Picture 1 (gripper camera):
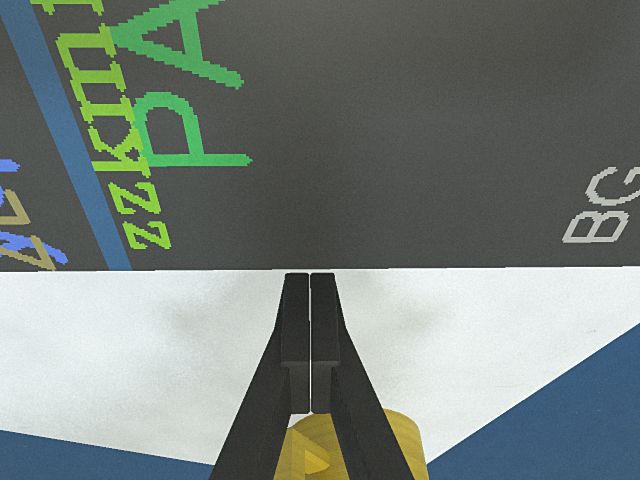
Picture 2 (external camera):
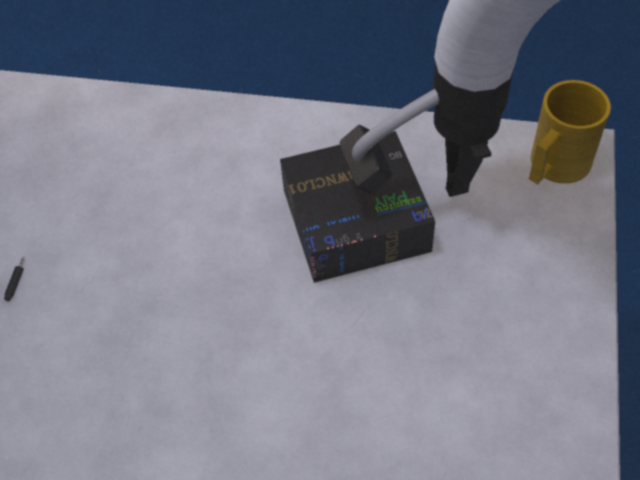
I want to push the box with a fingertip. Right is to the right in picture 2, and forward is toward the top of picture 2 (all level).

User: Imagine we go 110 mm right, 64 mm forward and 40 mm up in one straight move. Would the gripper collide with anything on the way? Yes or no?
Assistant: Yes
